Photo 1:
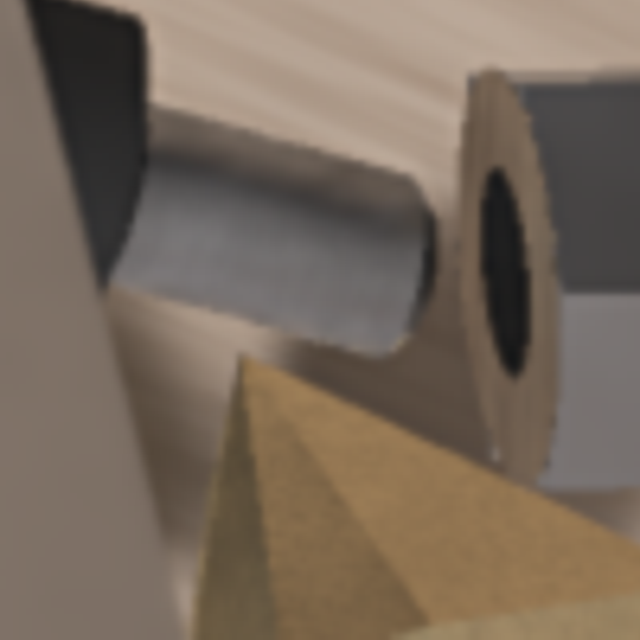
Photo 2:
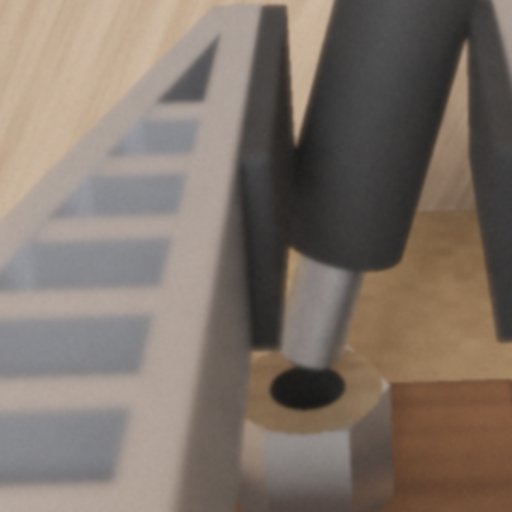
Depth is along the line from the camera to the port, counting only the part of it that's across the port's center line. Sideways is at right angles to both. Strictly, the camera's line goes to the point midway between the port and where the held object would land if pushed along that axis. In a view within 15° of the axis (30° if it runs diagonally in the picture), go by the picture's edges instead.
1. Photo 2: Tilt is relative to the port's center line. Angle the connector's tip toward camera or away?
away
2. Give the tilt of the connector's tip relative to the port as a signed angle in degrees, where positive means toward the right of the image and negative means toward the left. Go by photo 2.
-17°
